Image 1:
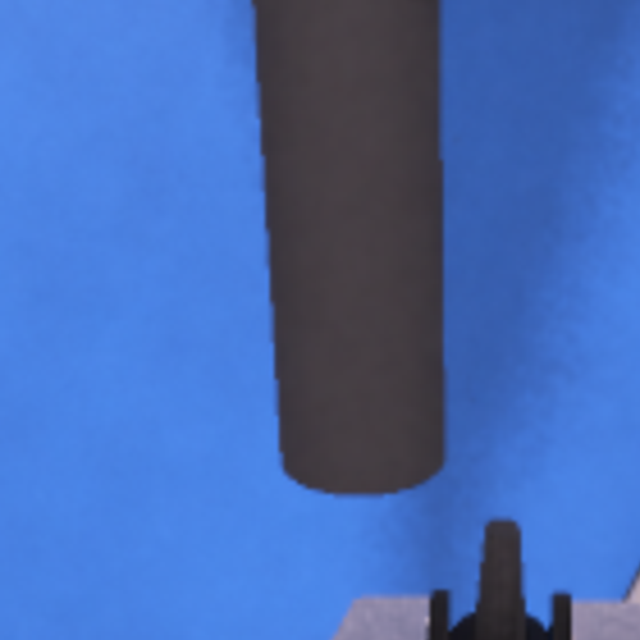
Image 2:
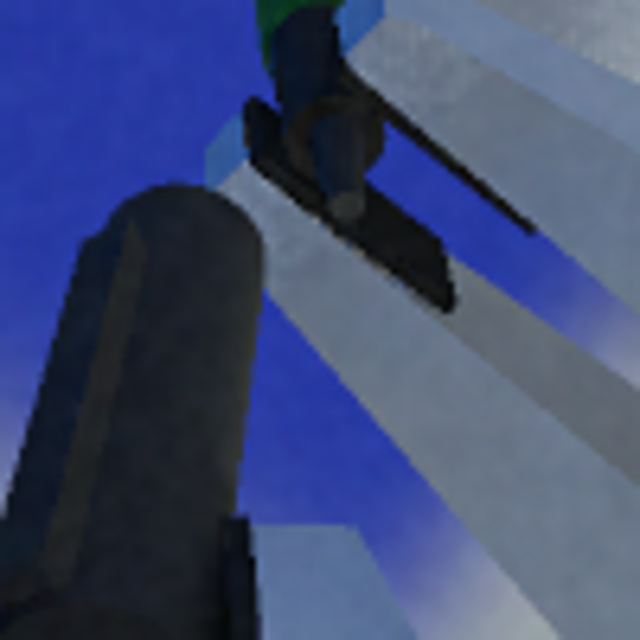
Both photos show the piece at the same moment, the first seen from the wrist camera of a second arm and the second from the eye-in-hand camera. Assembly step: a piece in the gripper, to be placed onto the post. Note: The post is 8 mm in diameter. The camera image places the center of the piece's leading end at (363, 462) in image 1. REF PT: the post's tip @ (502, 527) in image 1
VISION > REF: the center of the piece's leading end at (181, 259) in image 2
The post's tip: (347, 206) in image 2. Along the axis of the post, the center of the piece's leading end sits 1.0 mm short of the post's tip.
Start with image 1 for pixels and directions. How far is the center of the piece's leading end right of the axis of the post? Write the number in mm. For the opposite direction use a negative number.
-9.7
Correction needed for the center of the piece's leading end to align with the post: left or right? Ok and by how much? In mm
9.7 mm right
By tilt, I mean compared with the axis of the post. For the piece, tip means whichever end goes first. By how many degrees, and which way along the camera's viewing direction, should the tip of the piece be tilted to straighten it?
8° away from the camera
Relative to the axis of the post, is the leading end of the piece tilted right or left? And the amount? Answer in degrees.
0 deg
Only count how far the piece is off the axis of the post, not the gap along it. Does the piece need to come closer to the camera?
Yes.
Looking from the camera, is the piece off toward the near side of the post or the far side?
Far side
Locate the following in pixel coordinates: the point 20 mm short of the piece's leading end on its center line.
(353, 188)
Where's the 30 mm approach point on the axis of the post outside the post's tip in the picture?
(512, 108)
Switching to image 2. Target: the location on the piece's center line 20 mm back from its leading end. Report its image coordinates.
(152, 402)
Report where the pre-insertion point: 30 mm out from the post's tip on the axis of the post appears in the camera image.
(394, 462)
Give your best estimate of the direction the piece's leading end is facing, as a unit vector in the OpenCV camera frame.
[0.11, -0.50, 0.86]
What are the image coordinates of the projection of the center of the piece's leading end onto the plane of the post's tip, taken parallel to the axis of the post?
(181, 252)
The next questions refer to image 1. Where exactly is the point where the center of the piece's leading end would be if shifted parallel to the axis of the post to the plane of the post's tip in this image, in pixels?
(364, 474)
